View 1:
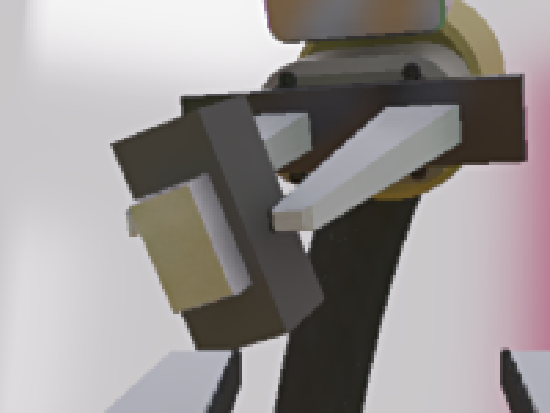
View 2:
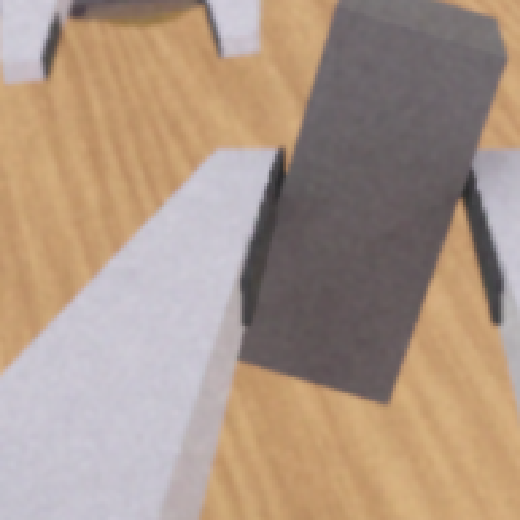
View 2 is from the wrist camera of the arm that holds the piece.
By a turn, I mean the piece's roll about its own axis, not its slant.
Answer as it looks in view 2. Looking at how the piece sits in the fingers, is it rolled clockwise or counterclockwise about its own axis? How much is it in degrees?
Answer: 16.6° clockwise
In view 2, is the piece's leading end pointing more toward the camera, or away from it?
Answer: away
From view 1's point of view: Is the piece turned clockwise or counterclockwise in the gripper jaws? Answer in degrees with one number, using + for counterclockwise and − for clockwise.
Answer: 16.6
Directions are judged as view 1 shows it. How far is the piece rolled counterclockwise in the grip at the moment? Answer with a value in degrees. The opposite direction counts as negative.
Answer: 16.6
